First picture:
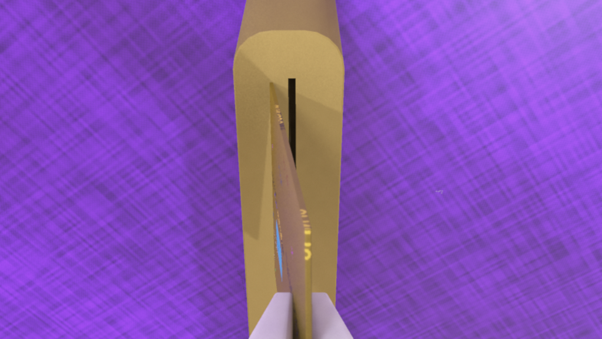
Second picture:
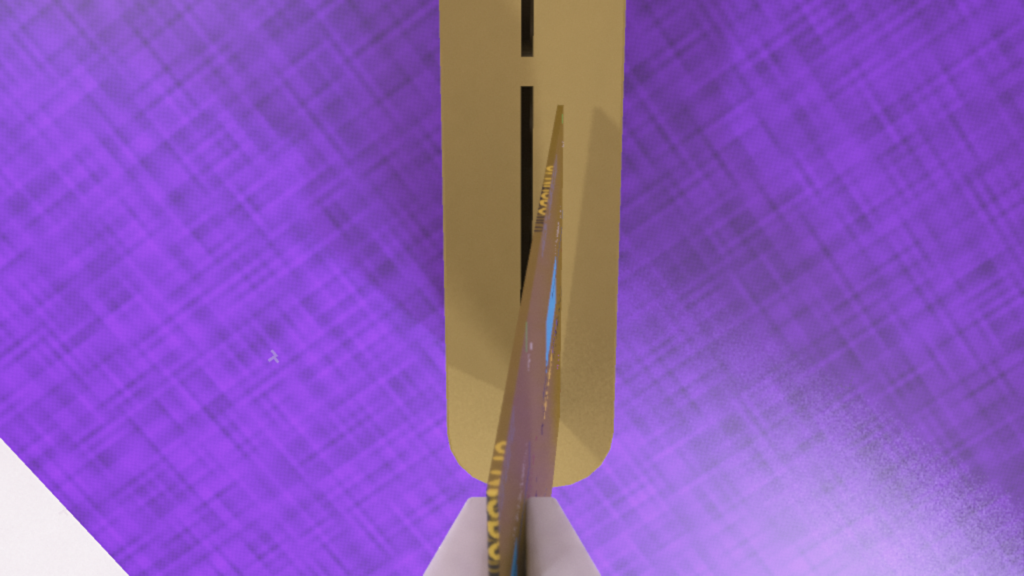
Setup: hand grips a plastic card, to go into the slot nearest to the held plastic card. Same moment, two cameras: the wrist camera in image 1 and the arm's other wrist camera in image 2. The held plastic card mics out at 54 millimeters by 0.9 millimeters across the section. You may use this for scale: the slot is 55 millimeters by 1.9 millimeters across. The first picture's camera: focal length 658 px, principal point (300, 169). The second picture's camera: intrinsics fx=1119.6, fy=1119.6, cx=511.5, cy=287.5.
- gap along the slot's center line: 6.0 mm
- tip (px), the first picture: (273, 182)
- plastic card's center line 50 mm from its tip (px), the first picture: (289, 275)
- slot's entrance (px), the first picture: (292, 170)
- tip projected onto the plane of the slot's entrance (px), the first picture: (274, 169)
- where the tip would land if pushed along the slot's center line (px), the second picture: (557, 261)
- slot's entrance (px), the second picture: (526, 260)
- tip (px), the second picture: (558, 271)
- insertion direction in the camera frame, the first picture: [0.00, -0.54, 0.84]

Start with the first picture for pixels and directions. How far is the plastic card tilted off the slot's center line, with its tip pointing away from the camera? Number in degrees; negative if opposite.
13

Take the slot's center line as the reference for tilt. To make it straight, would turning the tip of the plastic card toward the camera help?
Yes
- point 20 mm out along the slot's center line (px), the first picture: (291, 214)
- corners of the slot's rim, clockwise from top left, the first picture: (288, 79), (295, 79), (296, 247), (289, 247)
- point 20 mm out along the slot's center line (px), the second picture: (528, 297)

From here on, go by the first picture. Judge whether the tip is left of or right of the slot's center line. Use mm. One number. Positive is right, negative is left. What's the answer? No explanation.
-4.9

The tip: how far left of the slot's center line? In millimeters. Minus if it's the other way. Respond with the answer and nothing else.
4.9

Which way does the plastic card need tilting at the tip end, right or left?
Right
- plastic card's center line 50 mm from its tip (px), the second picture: (531, 475)
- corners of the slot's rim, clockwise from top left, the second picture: (520, 88), (533, 88), (531, 417), (519, 417)
